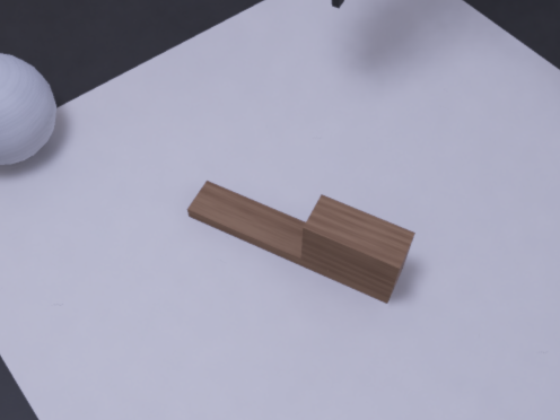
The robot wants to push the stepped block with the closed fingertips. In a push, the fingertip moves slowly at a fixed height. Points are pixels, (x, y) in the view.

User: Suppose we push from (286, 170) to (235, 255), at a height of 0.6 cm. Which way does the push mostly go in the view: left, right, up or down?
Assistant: down

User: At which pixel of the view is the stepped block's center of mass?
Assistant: (331, 243)

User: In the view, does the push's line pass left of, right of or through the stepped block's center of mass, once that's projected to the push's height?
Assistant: Left of it

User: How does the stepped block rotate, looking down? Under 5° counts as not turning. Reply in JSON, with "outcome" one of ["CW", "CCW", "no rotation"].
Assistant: {"outcome": "CCW"}
